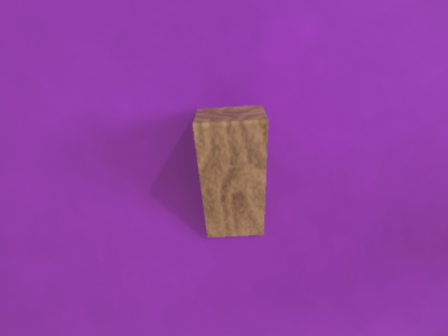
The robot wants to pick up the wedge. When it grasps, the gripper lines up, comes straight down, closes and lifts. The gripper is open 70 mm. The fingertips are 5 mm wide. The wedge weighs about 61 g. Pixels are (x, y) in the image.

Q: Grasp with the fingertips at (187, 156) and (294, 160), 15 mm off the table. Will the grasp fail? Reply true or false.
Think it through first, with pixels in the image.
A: Way in: clear.
The fingers overlap it by 22 mm from their tips.
Width at the pads: 42 mm
Once gripped, the pads press on it head-on.
Weight: about 61 g
Center of mass: (232, 162), 3 mm horizontally from the middle of where it's gripped
The pads can hold that.
Answer: false
